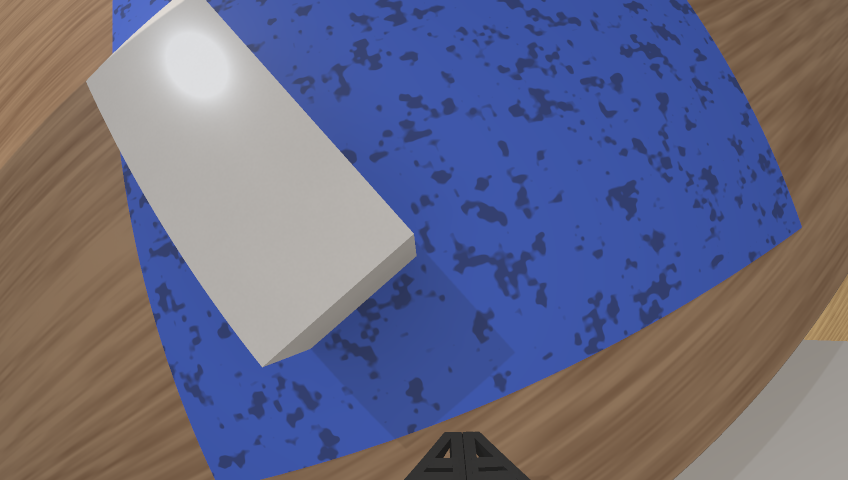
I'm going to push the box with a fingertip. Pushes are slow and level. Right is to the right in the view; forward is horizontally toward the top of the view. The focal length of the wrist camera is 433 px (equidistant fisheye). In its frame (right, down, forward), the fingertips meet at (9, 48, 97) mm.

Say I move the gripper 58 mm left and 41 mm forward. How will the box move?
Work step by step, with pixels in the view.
The push goes from (461, 436) to (233, 266).
In the view, it goes mostly left.
The center of mass is at (240, 164). Projected to the push's height, it's at (217, 145).
The push's line passes below the center of mass.
Pushing left, below the center of mass, turns it clockwise.
Answer: It slides, and turns clockwise by about 15° (seen from above).
